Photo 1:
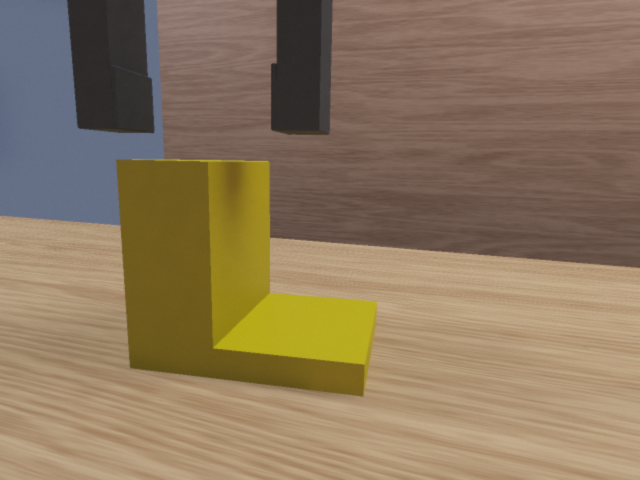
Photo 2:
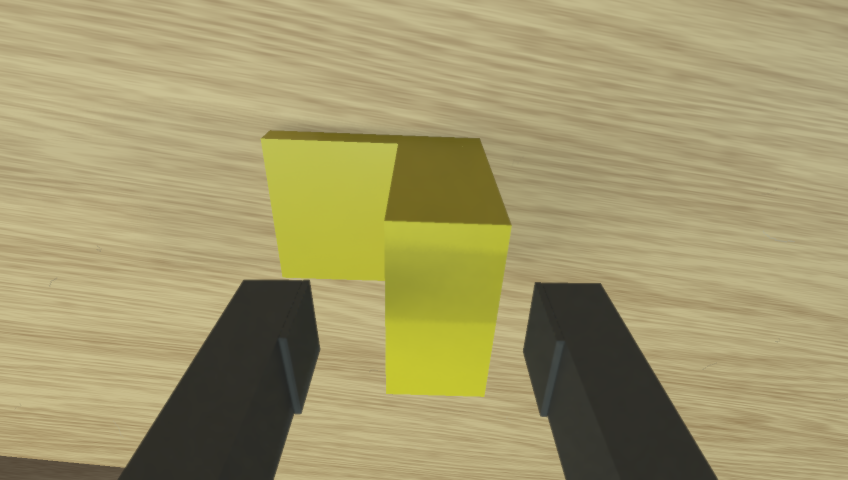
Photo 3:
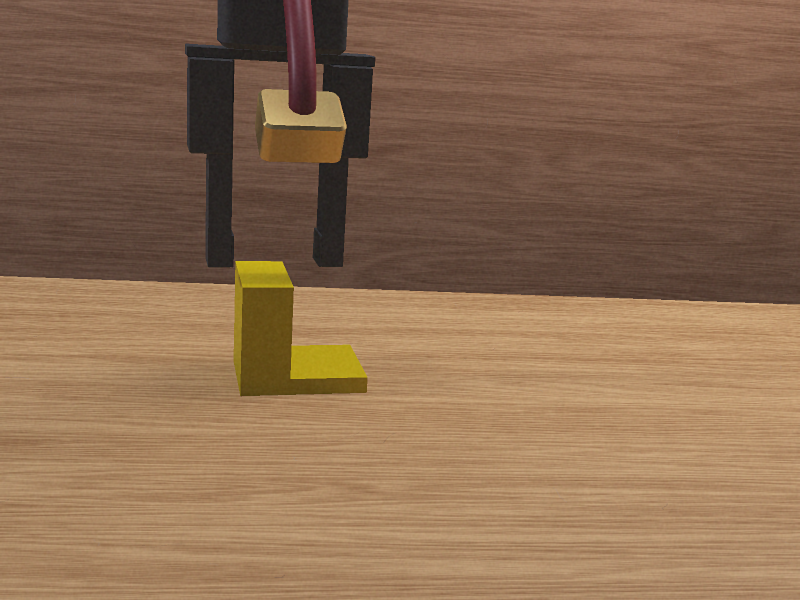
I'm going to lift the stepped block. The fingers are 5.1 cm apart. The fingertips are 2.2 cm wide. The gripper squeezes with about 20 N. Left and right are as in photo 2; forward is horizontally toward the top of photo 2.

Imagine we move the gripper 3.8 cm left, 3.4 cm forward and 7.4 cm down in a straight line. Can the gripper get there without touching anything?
No.
